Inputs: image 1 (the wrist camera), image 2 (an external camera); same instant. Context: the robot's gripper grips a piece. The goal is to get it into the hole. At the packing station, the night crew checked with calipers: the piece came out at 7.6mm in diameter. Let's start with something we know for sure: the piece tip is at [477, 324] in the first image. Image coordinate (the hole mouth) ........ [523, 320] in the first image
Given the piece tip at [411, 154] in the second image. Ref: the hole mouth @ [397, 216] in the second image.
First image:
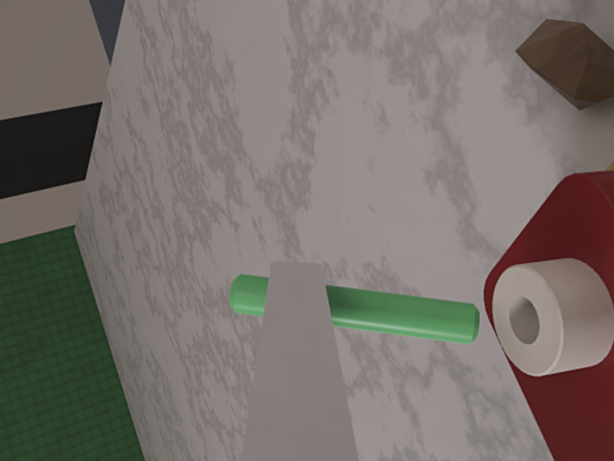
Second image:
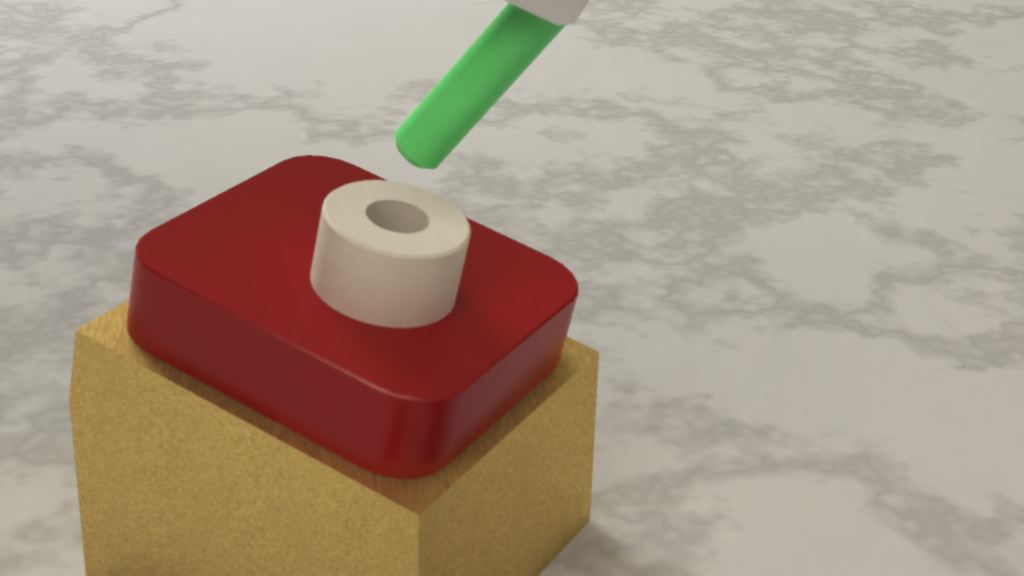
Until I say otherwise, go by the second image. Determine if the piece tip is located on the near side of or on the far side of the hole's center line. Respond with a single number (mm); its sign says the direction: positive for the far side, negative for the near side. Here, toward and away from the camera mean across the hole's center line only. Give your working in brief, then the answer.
The second image: leading end at [411, 154], hole at [397, 216]
The first image: leading end at [477, 324], hole at [523, 320]
Let g be the gap along the axis, d the offset away from the second image's camera, and s the offset to the right in the second image
s ≈ 0.2 mm
In the second image it looks 8.7 mm out along the axis: 0.87 g + 0.49 d = 8.7
In the first image it looks -0.6 mm across the axis (down is positive): 0.77 d - 0.64 s = -0.6
Solving: g = 10.3 mm, d = -0.6 mm
Answer: -0.6
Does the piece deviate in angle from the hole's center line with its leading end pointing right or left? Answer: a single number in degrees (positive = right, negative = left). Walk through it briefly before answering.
Leading end at [411, 154]
20 mm back along its center line: [504, 51]
If it were straight, that would be at [439, 21]
The difference has a component of 69.9 px right
At about 7.58 px/mm, that's 69.9 / 7.58 = 9.2 mm
Its rear end leans asin(9.2 / 20) = 27° that way, so its leading end points left
Answer: -27
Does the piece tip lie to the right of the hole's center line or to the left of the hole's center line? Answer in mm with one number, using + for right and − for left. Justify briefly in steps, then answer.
Leading end at [411, 154], hole at [397, 216]
Gap along the axis ≈ 10.3 mm
Pushed straight in, it lands at [398, 218]
Its miss has a component of 1.3 px right
Scale that way ≈ 7.13 px/mm
Offset = 1.3 / 7.13 = 0.2 mm
Answer: 0.2
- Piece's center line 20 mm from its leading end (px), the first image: [369, 310]
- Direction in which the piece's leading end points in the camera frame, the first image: [0.99, 0.12, -0.12]
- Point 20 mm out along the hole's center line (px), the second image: [423, 89]
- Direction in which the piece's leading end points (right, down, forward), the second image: [-0.64, 0.65, 0.41]
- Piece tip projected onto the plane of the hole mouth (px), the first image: [523, 317]
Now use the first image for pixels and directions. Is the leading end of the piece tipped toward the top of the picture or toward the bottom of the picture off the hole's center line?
Down
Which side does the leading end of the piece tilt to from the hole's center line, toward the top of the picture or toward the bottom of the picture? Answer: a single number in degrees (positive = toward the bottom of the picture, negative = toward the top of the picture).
17
